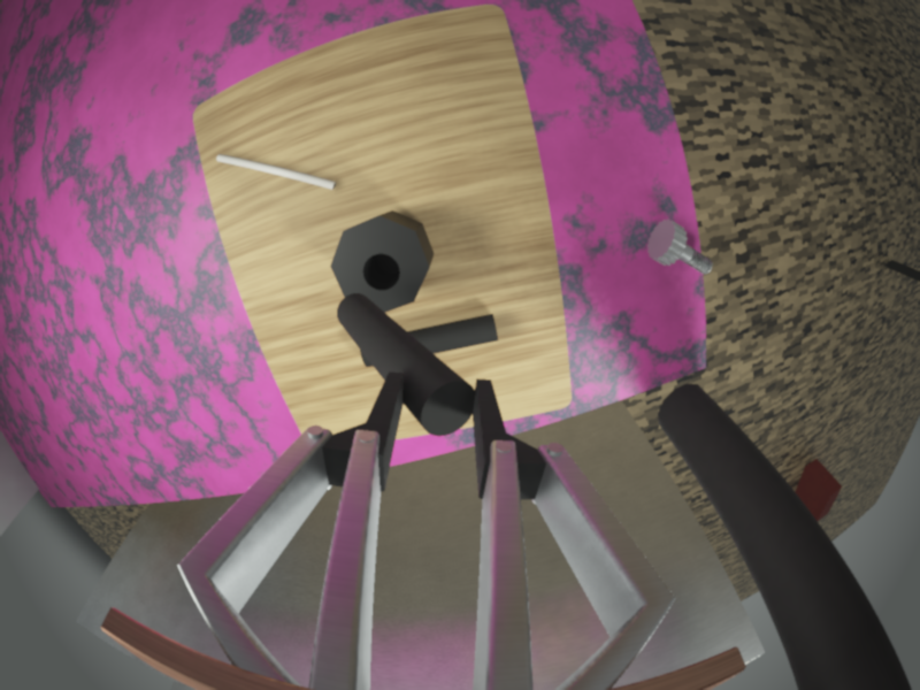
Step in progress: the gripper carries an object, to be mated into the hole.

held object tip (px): (354, 311)
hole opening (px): (381, 272)
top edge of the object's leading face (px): (353, 293)
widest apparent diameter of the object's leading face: 38 px
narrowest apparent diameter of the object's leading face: 34 px
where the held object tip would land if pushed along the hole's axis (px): (366, 296)
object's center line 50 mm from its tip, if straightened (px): (330, 344)
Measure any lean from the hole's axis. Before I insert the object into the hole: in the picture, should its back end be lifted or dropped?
Lifted
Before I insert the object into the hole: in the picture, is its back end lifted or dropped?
Dropped
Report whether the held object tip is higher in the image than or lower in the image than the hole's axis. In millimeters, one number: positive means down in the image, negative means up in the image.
17.4
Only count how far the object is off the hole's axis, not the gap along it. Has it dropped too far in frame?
Yes
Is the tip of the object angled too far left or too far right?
Too far left
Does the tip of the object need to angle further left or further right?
Further right
